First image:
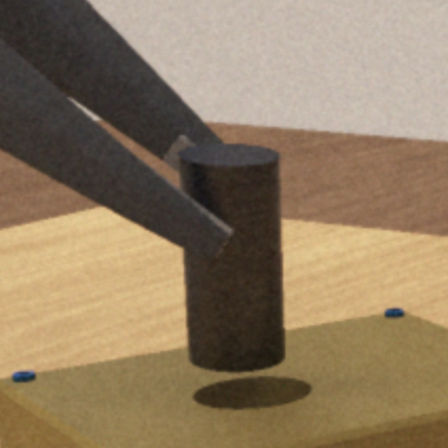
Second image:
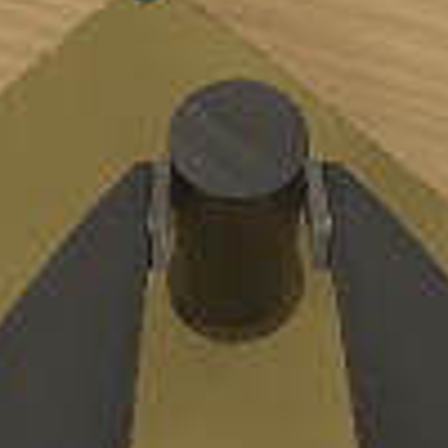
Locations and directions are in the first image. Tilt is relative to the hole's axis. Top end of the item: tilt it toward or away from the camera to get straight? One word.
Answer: away

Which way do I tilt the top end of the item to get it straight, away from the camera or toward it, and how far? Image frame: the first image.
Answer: Away from the camera, 4.3 degrees

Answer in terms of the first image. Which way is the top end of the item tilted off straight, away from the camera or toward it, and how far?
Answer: Toward the camera, 4.3 degrees

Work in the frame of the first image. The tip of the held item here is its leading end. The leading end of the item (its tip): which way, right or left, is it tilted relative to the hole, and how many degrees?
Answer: Left, 2.9°

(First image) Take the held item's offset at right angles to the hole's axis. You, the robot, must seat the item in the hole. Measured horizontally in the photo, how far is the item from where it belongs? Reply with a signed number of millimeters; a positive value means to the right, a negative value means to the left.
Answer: -2.6 mm
